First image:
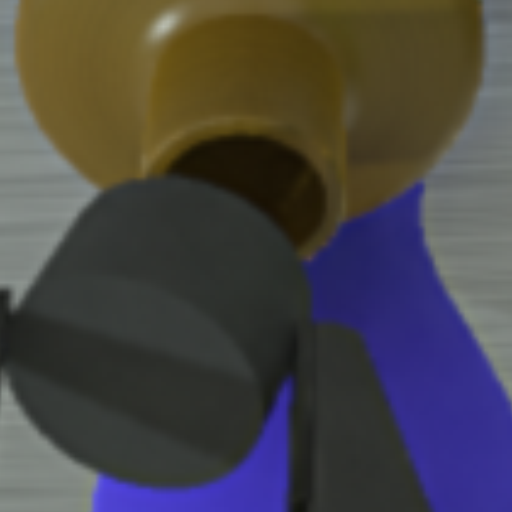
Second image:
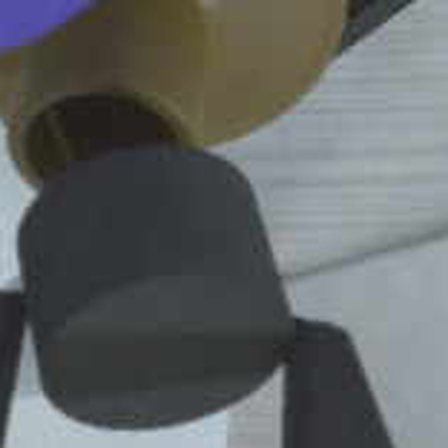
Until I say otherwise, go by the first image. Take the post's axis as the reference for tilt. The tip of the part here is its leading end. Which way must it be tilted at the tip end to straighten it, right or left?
left
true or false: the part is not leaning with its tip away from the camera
false
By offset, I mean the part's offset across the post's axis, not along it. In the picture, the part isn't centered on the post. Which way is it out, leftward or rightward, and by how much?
Leftward, 4 mm
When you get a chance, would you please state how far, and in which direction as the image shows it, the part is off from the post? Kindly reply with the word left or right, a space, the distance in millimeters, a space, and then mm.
left 4 mm
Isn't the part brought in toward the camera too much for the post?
No
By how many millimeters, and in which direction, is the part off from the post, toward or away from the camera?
1 mm away from the camera
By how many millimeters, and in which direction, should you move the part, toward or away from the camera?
1 mm toward the camera
